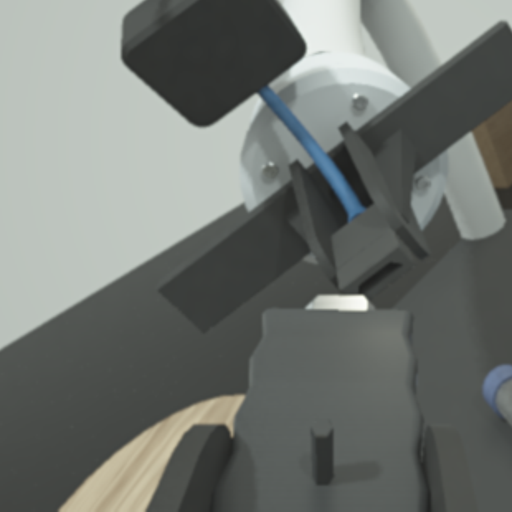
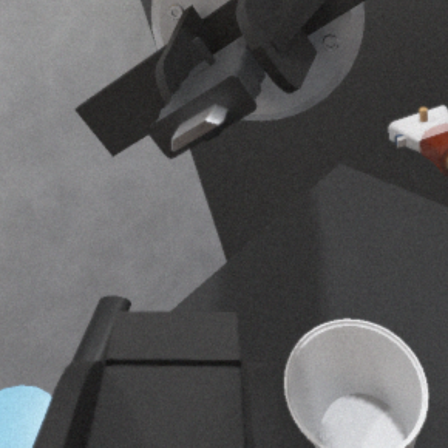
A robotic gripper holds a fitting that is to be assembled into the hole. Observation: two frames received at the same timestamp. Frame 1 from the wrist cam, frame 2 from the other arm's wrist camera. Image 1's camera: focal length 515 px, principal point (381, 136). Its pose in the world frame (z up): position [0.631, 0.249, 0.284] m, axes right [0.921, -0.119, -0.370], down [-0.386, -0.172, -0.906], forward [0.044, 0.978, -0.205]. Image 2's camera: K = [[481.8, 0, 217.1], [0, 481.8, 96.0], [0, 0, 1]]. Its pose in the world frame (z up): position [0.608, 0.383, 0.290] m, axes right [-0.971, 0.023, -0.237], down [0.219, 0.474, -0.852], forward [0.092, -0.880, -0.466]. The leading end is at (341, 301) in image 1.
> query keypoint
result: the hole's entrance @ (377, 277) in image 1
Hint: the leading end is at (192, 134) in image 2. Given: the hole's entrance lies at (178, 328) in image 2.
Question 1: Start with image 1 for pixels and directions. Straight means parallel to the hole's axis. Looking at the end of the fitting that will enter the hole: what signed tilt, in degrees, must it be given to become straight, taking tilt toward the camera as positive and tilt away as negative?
-5°
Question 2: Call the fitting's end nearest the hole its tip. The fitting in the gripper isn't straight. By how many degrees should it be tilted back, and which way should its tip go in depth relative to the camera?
5°, tip away from the camera
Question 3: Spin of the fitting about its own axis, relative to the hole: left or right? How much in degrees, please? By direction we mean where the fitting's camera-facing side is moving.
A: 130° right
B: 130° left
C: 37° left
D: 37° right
D
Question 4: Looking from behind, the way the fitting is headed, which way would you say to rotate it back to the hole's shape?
Counterclockwise.
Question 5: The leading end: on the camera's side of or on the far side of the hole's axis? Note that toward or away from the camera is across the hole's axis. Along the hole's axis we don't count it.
camera's side
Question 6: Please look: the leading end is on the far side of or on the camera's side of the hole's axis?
camera's side
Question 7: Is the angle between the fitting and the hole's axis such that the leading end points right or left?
right
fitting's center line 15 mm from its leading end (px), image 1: (333, 388)
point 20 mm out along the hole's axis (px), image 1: (397, 343)
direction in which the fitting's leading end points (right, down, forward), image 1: [-0.01, -0.38, 0.93]
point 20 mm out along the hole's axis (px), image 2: (186, 226)
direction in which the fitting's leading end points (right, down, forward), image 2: [-0.18, 0.37, -0.91]
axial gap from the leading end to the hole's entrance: 24 mm
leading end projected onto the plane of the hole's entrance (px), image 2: (183, 232)
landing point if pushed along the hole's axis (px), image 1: (329, 228)
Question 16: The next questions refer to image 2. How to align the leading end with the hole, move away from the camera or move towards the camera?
away
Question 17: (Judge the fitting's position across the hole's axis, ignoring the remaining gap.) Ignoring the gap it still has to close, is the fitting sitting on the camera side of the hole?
Yes
